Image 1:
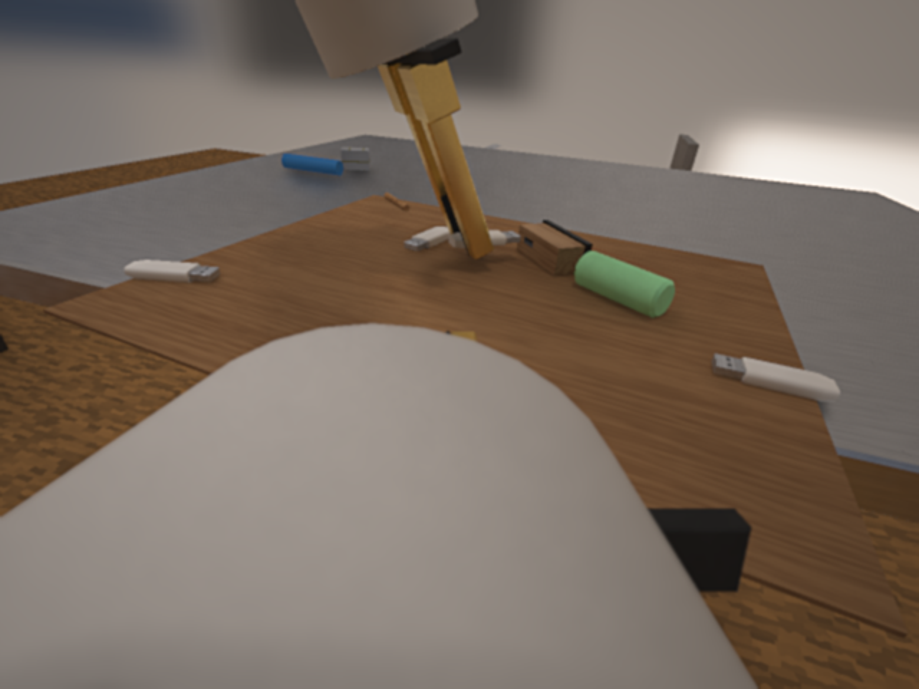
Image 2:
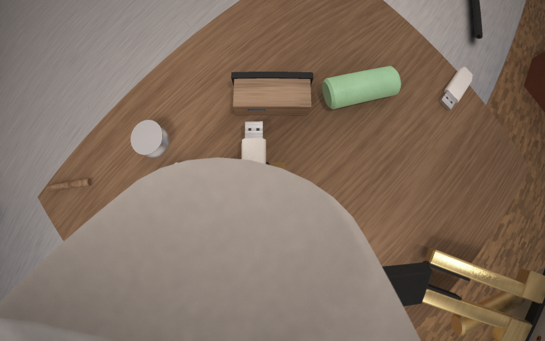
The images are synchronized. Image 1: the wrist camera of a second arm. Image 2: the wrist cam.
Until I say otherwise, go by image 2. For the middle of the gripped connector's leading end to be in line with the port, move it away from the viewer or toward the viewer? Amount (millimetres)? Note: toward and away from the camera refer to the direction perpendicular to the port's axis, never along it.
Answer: Away, 4.0 mm
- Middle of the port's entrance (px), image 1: (528, 241)
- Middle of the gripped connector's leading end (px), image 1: (516, 236)
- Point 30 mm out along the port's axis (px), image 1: (491, 244)
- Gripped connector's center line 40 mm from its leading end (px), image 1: (464, 240)
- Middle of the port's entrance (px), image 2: (256, 110)
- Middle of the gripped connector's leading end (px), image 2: (254, 122)
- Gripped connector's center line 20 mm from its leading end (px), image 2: (253, 151)
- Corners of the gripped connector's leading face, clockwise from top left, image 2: (245, 121), (263, 121), (263, 123), (245, 123)
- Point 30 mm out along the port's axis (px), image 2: (255, 152)
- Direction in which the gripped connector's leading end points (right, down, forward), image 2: [0.00, -0.99, 0.13]
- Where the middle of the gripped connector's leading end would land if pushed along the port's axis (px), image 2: (254, 108)
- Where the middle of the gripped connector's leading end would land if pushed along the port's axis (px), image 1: (528, 235)
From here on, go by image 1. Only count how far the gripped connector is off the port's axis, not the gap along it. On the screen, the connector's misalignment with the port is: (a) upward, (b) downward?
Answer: (a) upward
